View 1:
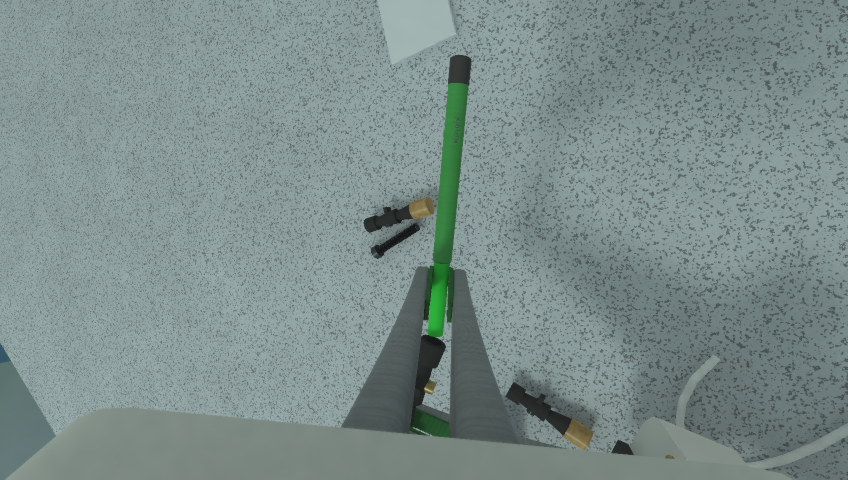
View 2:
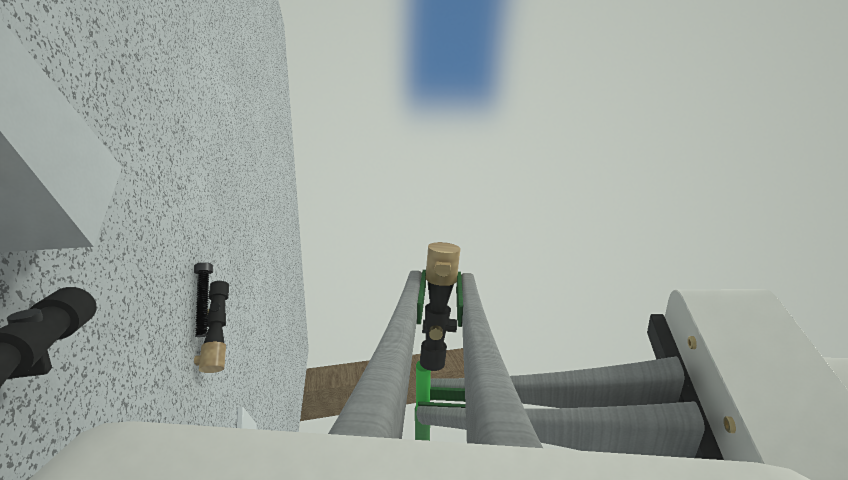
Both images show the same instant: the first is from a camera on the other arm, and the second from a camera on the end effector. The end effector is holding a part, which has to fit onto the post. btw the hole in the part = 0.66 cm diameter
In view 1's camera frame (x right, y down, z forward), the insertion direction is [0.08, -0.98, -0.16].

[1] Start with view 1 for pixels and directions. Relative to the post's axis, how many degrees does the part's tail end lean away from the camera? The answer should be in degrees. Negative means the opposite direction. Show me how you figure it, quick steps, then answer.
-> Leading end at (433, 341)
10 mm back along its center line: (424, 364)
If it were straight, that would be at (431, 365)
The difference has a component of 0.3 px closer to the camera
At about 1.18 px/mm, that's 0.3 / 1.18 = 0.3 mm
Its tail end leans asin(0.3 / 10) = 2° that way, so its leading end points farther from the camera
=> -2
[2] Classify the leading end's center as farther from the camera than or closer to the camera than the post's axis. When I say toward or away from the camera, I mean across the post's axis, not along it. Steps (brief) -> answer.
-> View 1: leading end at (433, 341), post at (435, 333)
View 2: leading end at (432, 363), post at (423, 365)
Let g be the gap along the axis, d the offset away from view 1's camera, and s the offset to the right in view 1
s ≈ -0.3 mm
In view 1 it looks 2.8 mm out along the axis: 0.93 g - 0.37 d = 2.8
In view 2 it looks 3.6 mm across the axis (right is positive): -0.99 d - 0.16 s = 3.6
Solving: g = 1.6 mm, d = -3.6 mm
=> Closer
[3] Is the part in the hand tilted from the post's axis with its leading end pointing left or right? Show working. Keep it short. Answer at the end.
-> Leading end at (433, 341)
10 mm back along its center line: (424, 364)
If it were straight, that would be at (431, 365)
The difference has a component of 7.4 px left
At about 2.58 px/mm, that's 7.4 / 2.58 = 2.9 mm
Its tail end leans asin(2.9 / 10) = 17° that way, so its leading end points right
=> Right
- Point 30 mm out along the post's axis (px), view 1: (428, 404)
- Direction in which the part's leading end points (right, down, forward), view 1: [0.37, -0.92, -0.15]
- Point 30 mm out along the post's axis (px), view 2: (424, 311)
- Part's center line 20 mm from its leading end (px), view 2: (436, 319)
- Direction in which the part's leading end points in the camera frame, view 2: [-0.08, 0.95, 0.30]
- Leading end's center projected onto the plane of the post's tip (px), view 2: (432, 366)
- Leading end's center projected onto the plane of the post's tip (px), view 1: (434, 337)
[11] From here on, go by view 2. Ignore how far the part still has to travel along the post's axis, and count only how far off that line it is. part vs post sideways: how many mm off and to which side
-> 3.6 mm, right
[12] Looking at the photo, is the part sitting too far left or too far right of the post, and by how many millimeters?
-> Too far right, 3.6 mm
